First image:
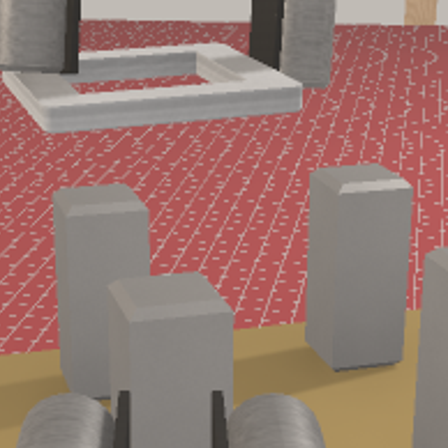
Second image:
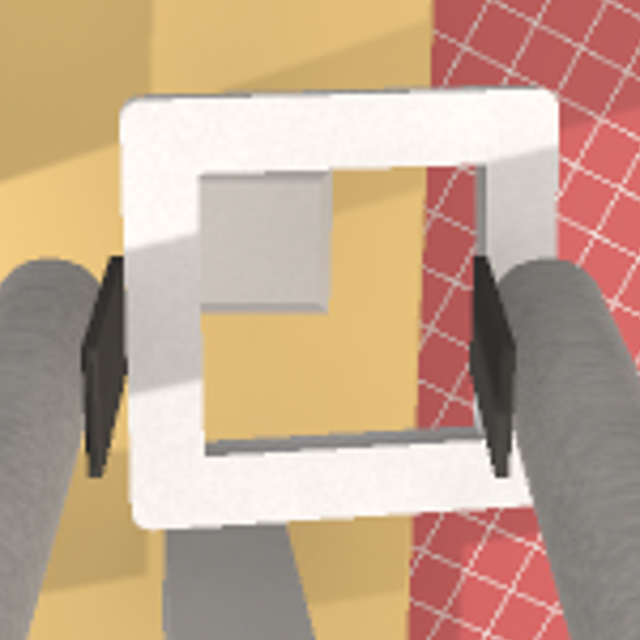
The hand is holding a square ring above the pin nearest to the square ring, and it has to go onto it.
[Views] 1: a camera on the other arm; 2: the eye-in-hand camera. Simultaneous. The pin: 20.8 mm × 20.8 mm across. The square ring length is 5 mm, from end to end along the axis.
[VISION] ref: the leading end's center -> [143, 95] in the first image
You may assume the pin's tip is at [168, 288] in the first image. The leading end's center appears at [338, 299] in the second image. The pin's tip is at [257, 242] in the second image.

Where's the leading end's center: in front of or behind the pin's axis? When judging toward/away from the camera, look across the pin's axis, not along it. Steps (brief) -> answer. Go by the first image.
The first image: leading end at [143, 95], pin at [168, 288]
The second image: leading end at [338, 299], pin at [257, 242]
Let g be the gap along the axis, d the offset away from the first image's camera, and s the offset to the right in the first image
s ≈ -4.2 mm
In the first image it looks 35.8 mm out along the axis: 0.94 g + 0.35 d = 35.8
In the second image it looks 8.8 mm out along the axis: 0.25 g + 0.79 d - 0.56 s = 8.8
Solving: g = 39.7 mm, d = -4.4 mm
Answer: In front

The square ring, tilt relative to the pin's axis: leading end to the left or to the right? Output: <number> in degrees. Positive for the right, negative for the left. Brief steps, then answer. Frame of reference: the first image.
Leading end at [143, 95]
10 mm back along its center line: [142, 41]
If it were straight, that would be at [142, 40]
The difference has a component of 0.4 px to the left
At about 5.53 px/mm, that's 0.4 / 5.53 = 0.1 mm
Its rear end leans asin(0.1 / 10) = 1° that way, so its leading end points to the right
Answer: 1

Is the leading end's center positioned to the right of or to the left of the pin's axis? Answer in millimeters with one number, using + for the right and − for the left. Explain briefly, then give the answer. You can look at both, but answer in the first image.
Leading end at [143, 95], pin at [168, 288]
Gap along the axis ≈ 40.0 mm
Pushed straight on, it lands at [147, 297]
Its miss has a component of 21.1 px to the left
Scale that way ≈ 5.07 px/mm
Offset = 21.1 / 5.07 = 4.2 mm
Answer: -4.2

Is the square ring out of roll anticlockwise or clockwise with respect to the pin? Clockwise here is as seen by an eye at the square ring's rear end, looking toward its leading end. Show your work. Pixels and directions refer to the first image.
Across its leading end, its midline runs from [21, 105] to [259, 85]
Matched to the pin, that would run from [20, 104] to [261, 86]
So it's rolled about 2° anticlockwise
Answer: Anticlockwise

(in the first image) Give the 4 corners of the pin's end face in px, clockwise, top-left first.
[118, 279], [197, 271], [221, 299], [136, 308]

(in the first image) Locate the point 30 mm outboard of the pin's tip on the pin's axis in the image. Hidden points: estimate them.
[166, 142]

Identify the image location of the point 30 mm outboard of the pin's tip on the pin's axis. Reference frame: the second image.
[280, 304]

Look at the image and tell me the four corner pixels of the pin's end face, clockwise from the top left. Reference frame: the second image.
[195, 181], [320, 181], [317, 302], [193, 303]

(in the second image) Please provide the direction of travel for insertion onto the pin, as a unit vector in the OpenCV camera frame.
[-0.12, -0.16, 0.98]

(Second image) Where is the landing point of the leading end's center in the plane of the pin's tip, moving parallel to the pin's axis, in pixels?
[295, 218]
